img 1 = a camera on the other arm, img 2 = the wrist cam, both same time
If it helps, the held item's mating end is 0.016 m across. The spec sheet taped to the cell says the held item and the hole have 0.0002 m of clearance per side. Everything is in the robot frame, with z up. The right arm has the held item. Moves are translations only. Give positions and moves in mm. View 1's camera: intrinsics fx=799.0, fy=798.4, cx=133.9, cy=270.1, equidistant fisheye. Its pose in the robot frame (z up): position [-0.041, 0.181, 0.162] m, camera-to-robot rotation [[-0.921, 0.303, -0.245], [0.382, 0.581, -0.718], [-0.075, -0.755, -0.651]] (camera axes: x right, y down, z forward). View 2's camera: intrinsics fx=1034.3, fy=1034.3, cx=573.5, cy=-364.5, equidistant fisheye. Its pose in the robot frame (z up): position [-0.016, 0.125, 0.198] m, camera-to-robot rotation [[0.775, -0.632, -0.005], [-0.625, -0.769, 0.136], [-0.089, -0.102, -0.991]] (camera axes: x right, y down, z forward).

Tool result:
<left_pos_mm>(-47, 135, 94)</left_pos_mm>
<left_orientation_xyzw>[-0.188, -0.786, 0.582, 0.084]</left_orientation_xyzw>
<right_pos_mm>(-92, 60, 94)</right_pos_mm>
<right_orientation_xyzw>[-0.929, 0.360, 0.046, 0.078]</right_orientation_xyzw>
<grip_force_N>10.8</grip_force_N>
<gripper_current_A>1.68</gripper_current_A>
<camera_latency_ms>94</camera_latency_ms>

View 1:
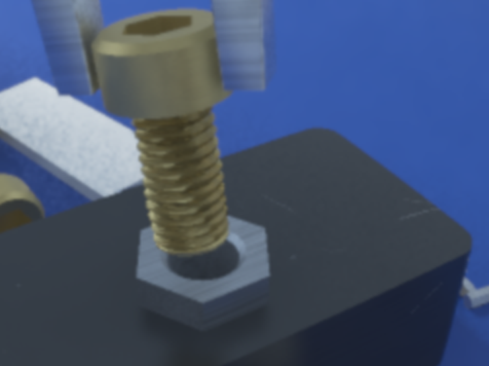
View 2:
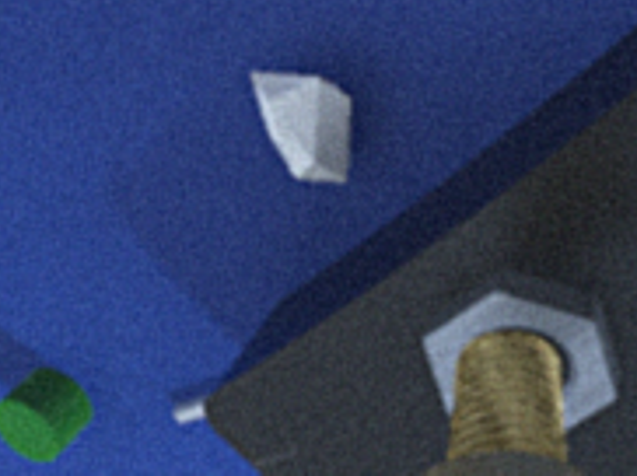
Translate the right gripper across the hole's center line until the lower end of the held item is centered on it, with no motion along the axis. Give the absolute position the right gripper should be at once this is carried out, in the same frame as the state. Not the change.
(-98, 53, 94)
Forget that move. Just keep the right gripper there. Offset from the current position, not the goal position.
(0, 0, 0)
